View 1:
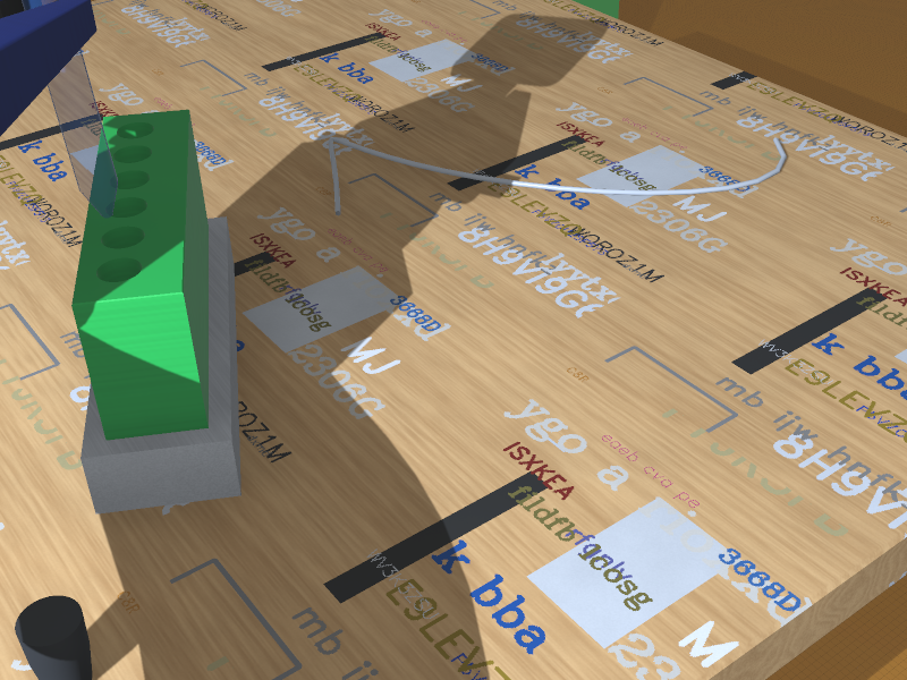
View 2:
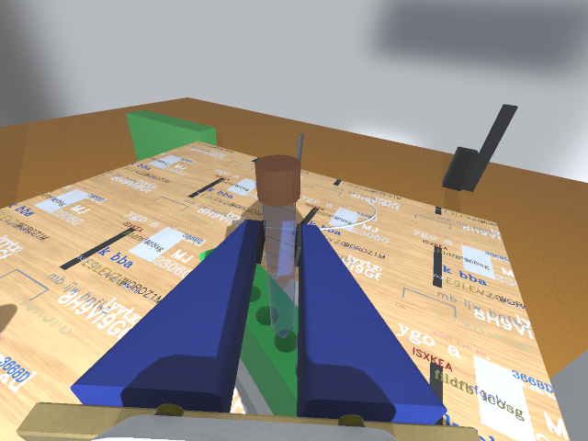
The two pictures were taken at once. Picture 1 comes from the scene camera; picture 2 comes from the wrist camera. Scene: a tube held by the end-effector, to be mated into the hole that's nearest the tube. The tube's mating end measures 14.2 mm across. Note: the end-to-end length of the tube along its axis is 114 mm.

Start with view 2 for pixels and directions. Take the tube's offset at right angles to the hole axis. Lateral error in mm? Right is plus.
-2.2 mm
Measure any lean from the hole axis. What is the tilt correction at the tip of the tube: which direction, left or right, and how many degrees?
Left, 5°
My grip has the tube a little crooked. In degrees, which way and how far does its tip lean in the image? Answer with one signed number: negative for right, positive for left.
-5°
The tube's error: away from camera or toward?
Toward the camera.
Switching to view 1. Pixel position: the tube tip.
(107, 215)
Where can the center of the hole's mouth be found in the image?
(122, 237)
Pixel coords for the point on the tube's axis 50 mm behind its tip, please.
(70, 89)
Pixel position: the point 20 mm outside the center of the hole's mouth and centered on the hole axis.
(112, 190)
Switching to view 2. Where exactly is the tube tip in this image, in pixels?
(283, 335)
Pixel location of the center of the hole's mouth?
(286, 340)
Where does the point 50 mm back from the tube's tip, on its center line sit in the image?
(281, 279)
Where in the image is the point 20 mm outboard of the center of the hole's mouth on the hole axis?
(288, 322)
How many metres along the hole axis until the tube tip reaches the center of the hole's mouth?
0.0102 m
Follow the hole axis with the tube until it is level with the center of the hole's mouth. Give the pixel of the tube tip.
(282, 344)
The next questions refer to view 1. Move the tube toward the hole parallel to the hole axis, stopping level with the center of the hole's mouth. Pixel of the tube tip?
(112, 239)
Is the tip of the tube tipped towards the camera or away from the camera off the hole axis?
Towards
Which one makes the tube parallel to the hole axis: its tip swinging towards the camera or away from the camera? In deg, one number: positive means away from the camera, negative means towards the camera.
4
